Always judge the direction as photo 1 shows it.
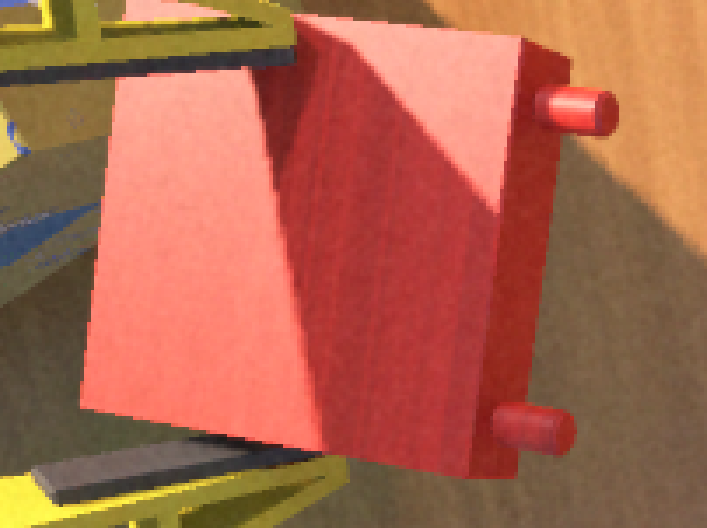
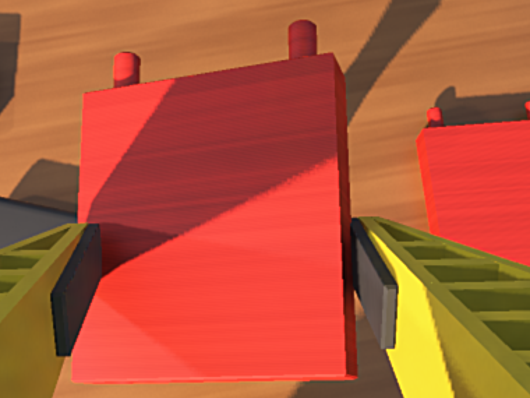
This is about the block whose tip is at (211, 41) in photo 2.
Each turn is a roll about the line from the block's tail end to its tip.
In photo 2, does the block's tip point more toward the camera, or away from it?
Away

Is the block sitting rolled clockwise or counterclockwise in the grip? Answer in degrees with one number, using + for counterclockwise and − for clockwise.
-20
